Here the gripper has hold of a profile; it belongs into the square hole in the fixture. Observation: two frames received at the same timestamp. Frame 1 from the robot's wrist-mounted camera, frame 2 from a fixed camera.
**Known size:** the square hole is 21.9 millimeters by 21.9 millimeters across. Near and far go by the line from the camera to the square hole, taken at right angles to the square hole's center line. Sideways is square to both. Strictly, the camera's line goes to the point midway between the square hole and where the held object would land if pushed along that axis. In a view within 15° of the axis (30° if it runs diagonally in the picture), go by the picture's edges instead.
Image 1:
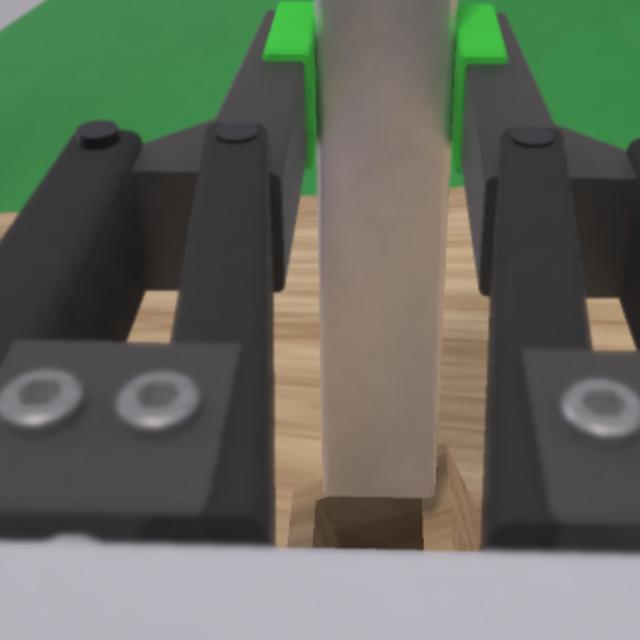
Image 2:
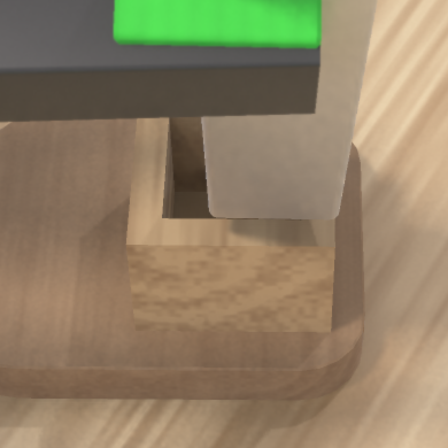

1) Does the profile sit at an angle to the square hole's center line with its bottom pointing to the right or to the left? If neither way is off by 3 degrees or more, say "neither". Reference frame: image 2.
neither

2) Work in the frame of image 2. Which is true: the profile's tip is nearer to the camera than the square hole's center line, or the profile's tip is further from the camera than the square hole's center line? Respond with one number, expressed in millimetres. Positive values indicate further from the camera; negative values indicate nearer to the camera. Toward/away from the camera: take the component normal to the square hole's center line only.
-6.4

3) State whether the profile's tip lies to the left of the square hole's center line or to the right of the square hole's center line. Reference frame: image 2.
right

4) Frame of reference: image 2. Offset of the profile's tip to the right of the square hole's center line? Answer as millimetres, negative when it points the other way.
6.6

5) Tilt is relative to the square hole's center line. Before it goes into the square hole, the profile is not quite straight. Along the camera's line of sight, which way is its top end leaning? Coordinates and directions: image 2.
Toward the camera

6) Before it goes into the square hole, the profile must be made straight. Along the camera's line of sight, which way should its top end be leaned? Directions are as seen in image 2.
Away from the camera
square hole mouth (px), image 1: [366, 529]
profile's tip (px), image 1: [379, 457]
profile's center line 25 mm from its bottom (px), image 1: [380, 347]
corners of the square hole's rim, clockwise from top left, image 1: [315, 500], [420, 470], [424, 562], [308, 593]
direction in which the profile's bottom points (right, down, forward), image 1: [-0.01, 0.89, 0.45]
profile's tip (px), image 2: [275, 156]
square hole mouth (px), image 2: [233, 166]
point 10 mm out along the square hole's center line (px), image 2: [232, 124]
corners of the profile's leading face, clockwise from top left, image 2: [212, 94], [339, 97], [339, 219], [208, 217]
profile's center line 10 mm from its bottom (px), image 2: [276, 135]
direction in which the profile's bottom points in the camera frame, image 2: [-0.04, 0.30, 0.95]
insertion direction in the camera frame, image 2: [-0.02, 0.64, 0.77]
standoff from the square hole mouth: 9.7 mm
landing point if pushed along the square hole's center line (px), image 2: [274, 196]
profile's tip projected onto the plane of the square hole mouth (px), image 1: [398, 493]

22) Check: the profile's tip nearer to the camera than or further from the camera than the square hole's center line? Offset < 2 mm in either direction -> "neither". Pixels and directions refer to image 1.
further

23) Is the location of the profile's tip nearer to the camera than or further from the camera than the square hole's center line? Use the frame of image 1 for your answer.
further
